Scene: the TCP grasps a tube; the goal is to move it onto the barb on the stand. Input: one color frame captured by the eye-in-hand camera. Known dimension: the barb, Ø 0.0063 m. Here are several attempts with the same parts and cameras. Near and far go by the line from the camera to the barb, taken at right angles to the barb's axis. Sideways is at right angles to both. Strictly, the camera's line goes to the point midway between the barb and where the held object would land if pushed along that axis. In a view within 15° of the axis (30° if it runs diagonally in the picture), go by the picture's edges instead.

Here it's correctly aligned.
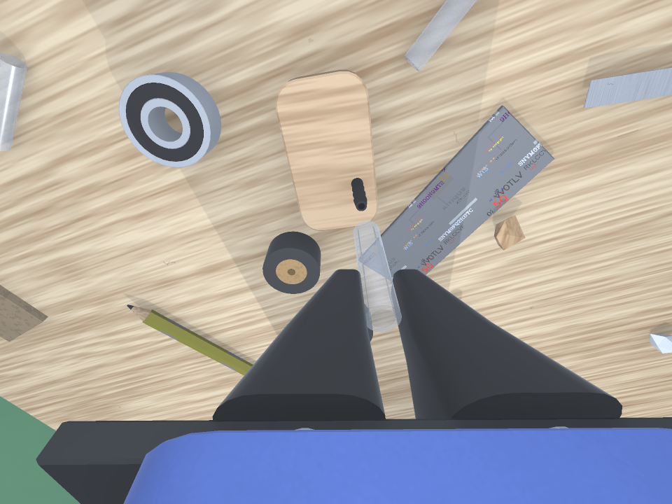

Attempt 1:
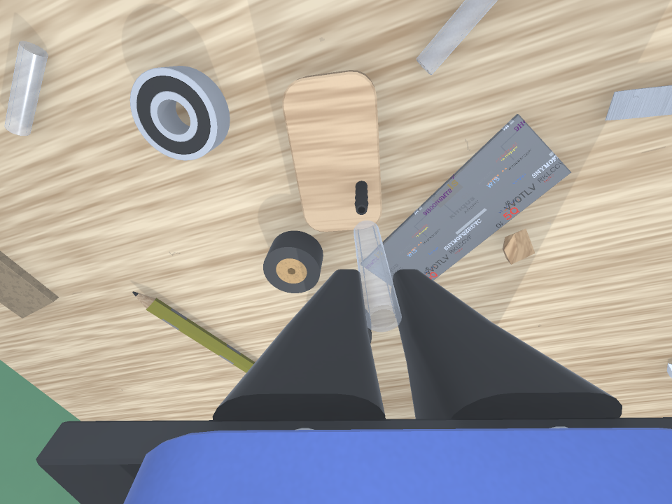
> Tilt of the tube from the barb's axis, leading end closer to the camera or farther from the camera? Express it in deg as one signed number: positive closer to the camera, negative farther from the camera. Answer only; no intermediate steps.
0.4
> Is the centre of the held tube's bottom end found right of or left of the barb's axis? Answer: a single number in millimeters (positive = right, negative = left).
1.8
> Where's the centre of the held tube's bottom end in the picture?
[366, 231]
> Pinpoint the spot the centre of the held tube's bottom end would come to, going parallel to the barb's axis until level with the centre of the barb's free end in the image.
[365, 209]
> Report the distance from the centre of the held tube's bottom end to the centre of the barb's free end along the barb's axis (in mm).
19.5 mm

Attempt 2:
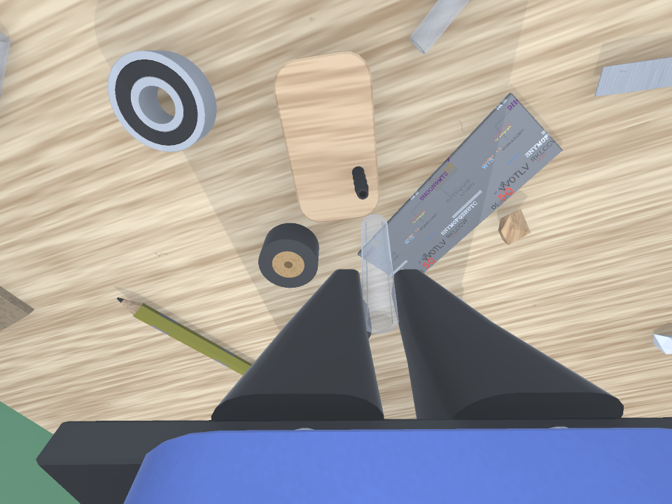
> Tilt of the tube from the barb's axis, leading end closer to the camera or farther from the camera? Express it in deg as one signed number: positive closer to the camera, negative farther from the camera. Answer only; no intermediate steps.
4.1
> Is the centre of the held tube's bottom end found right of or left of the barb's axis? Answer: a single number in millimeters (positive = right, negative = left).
1.7
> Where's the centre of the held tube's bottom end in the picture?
[374, 224]
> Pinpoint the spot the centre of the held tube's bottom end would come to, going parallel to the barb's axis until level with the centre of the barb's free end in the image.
[369, 203]
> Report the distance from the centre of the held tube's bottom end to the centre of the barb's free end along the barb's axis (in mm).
19.8 mm

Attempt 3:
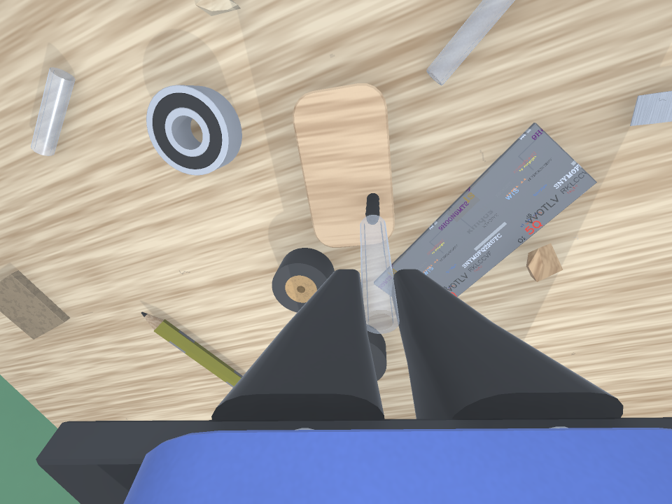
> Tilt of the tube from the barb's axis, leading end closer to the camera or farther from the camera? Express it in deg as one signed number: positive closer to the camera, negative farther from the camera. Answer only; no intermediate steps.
10.8
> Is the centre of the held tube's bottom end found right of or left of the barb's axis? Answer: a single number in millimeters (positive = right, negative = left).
0.2
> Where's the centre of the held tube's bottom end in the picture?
[372, 225]
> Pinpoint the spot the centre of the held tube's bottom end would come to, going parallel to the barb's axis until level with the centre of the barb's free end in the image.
[373, 214]
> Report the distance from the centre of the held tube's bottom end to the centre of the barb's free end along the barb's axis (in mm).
12.3 mm

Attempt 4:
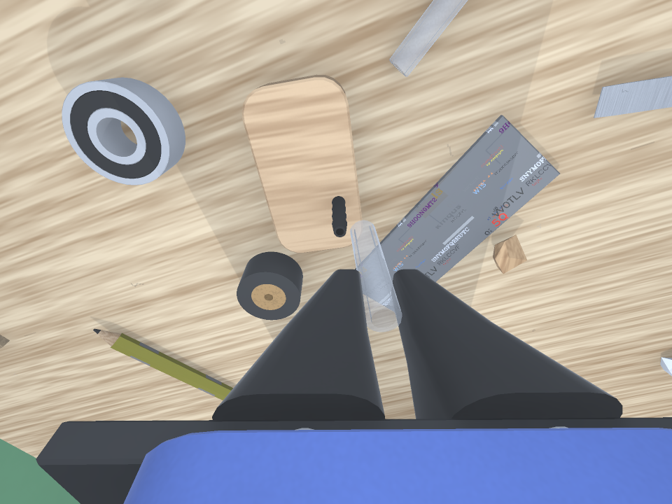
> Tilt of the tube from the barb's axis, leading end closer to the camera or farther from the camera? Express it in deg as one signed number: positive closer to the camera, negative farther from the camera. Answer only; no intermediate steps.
0.4
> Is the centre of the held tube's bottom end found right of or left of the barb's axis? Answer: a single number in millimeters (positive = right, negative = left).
8.8
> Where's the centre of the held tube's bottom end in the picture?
[362, 231]
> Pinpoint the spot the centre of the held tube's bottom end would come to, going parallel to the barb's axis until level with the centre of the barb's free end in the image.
[362, 229]
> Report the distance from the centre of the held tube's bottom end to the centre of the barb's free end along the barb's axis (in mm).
1.1 mm

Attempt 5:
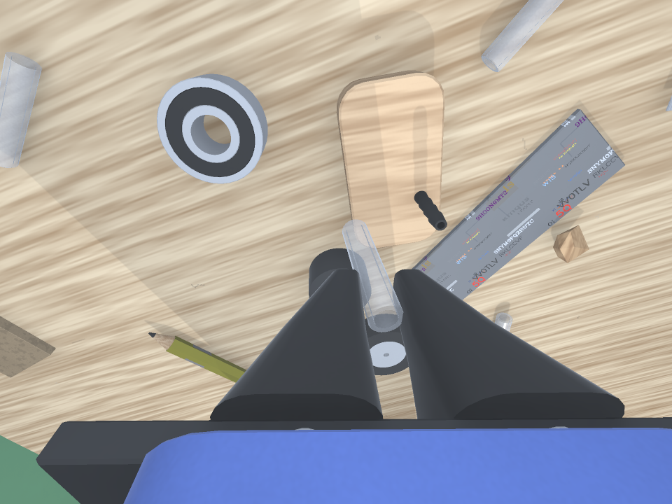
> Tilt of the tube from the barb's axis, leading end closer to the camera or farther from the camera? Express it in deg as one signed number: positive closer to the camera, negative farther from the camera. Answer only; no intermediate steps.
2.2
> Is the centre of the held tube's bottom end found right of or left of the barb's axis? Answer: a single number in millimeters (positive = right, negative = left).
-30.6
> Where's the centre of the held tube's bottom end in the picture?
[354, 230]
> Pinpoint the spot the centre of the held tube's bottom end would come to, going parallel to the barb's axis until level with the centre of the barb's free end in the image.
[353, 227]
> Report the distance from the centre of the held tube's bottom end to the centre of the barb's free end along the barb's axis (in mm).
2.3 mm

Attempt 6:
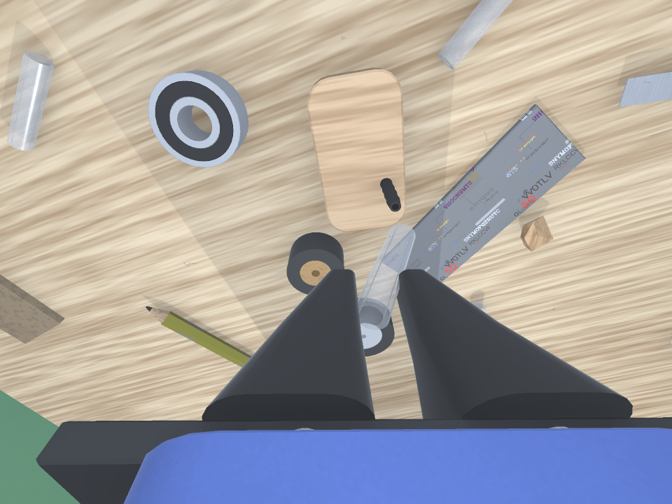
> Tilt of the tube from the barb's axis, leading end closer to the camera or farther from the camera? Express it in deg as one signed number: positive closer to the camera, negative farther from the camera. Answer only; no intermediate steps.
-9.9
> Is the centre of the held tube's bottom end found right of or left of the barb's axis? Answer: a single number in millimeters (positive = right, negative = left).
-1.5
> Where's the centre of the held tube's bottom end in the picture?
[402, 234]
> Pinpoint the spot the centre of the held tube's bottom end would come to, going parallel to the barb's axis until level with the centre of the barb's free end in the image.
[392, 209]
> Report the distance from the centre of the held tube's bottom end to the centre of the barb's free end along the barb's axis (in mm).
22.3 mm
